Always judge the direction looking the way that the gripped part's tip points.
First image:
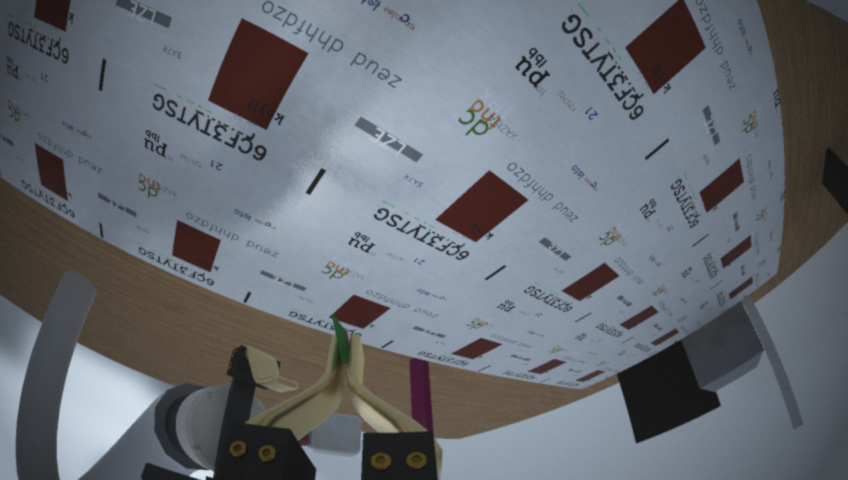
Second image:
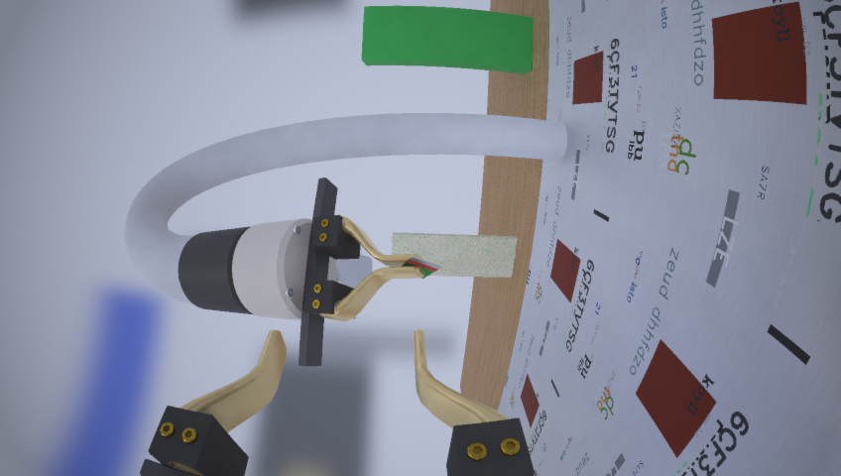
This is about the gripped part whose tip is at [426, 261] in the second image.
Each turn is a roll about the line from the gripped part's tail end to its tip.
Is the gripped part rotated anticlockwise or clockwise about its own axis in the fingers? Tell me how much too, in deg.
Anticlockwise, 14°

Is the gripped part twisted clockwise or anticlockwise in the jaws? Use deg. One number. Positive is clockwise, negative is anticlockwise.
-14
